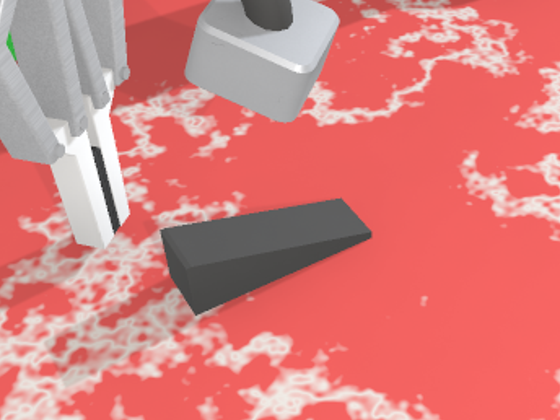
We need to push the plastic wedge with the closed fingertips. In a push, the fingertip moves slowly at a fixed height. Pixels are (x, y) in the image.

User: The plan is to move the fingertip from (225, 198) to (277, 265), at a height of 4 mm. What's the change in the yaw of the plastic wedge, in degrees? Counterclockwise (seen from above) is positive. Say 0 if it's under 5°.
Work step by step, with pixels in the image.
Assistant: In the image, it goes mostly down.
The center of mass is at (247, 250). Projected to the push's height, it's at (249, 257).
The push's line passes right of the center of mass.
Pushing down, right of the center of mass, turns it clockwise.
Answer: -47
